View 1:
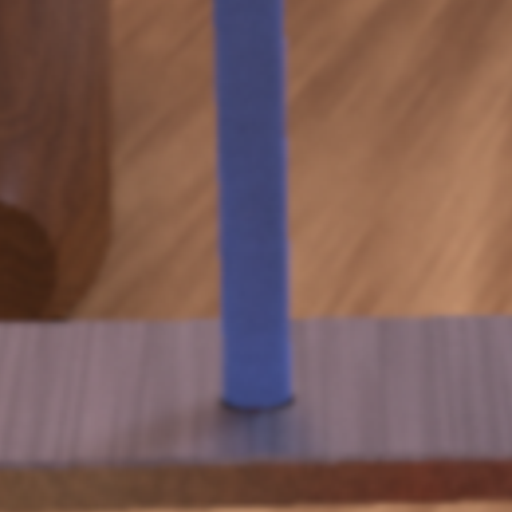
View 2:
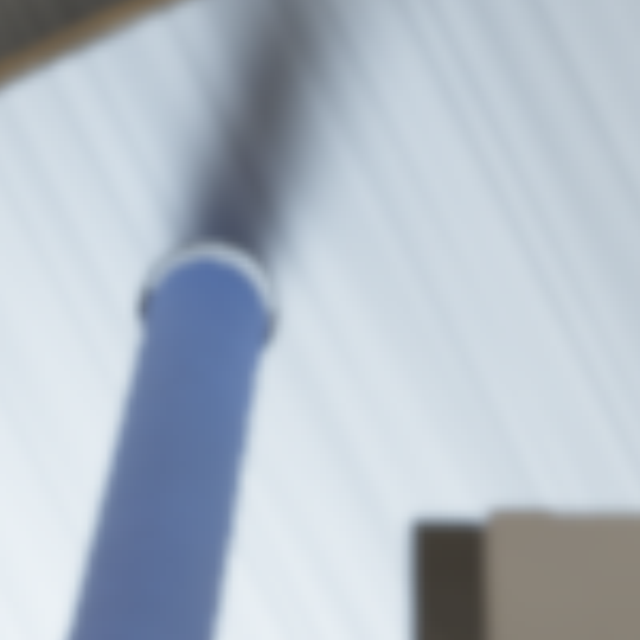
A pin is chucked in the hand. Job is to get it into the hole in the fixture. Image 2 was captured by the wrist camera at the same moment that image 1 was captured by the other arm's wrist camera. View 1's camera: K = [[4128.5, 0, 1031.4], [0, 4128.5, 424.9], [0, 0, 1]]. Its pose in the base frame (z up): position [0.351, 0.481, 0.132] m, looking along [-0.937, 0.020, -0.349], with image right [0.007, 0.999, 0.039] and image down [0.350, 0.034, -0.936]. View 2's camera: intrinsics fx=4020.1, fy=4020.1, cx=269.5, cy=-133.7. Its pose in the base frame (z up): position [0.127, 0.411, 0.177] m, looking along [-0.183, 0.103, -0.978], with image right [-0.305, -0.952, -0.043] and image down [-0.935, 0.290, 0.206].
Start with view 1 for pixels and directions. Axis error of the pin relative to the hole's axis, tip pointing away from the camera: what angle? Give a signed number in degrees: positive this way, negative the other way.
0
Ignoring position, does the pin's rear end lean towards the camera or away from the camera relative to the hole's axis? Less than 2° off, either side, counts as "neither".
neither
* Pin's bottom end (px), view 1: [257, 396]
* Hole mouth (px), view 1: [256, 398]
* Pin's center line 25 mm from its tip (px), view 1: [249, 44]
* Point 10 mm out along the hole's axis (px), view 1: [252, 260]
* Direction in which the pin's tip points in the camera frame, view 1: [-0.04, 0.94, 0.35]
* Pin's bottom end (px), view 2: [207, 315]
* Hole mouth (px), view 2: [207, 311]
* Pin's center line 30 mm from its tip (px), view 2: [143, 627]
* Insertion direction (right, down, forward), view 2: [0.04, -0.21, 0.98]
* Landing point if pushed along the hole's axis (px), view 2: [207, 314]
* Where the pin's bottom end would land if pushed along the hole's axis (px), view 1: [257, 398]
